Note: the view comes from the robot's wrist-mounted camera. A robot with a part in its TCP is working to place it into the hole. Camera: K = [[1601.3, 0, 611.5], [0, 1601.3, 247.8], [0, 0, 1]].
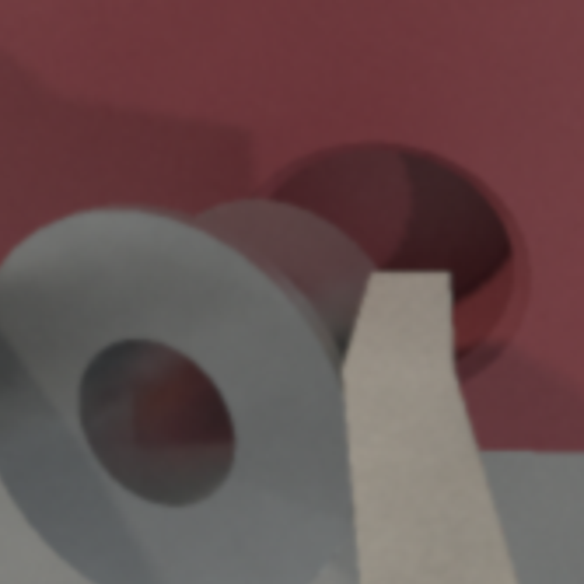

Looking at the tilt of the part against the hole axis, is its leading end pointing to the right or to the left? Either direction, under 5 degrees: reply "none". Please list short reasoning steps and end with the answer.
Leading end at (277, 339)
20 mm back along its center line: (168, 415)
If it were straight, that would be at (245, 456)
The difference has a component of 84.8 px to the left
At about 10.89 px/mm, that's 84.8 / 10.89 = 7.8 mm
Its tail end leans asin(7.8 / 20) = 23° that way, so its leading end points to the right
Answer: right
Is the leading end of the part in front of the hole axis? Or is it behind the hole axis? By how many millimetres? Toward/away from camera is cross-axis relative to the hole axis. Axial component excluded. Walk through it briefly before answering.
Leading end at (277, 339), hole at (380, 277)
Gap along the axis ≈ 17.6 mm
Pushed straight in, it lands at (300, 254)
Its miss has a component of 4.9 px toward the viewer
Scale that way ≈ 7.41 px/mm
Offset = 4.9 / 7.41 = 0.7 mm
Answer: in front, 0.7 mm
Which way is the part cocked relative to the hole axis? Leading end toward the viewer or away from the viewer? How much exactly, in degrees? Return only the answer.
away, 5 degrees
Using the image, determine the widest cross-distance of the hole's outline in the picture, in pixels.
269 px
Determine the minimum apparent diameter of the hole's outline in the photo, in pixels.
226 px
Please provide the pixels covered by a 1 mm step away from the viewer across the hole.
7.4
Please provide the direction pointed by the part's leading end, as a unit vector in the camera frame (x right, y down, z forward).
[0.32, -0.30, 0.90]
